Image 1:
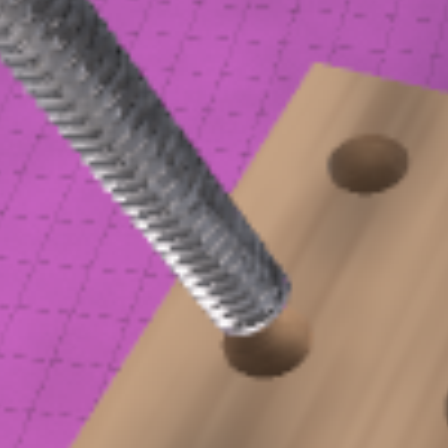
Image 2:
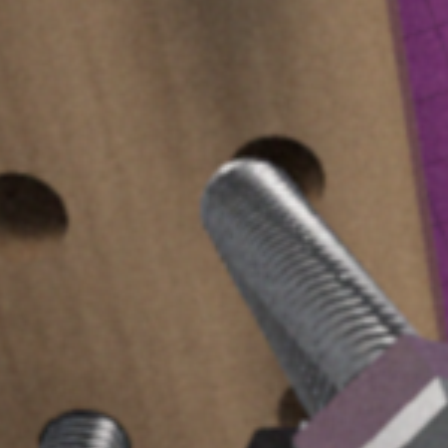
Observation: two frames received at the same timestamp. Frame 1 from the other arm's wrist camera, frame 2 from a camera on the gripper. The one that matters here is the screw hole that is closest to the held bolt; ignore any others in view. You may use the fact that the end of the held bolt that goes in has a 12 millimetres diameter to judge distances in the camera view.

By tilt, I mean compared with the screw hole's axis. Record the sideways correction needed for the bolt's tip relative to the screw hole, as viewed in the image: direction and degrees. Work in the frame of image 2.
Right, 15°
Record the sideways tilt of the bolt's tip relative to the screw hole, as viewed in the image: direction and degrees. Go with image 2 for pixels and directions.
Left, 15°
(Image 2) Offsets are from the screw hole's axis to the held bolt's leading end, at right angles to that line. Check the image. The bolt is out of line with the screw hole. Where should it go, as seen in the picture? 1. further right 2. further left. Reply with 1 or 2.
1
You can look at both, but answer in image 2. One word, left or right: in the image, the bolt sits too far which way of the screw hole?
left
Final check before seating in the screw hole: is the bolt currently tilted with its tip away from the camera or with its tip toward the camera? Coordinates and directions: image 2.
It is tilted with its tip 11° away from the camera.
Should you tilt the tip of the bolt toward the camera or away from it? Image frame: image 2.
toward
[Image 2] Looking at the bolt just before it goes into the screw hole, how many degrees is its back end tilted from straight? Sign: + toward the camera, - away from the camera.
+11°
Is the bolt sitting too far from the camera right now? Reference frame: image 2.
No
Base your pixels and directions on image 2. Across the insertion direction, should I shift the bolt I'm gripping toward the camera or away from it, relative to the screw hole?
I should shift it away from the camera.
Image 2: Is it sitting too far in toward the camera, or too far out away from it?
Too far in toward the camera
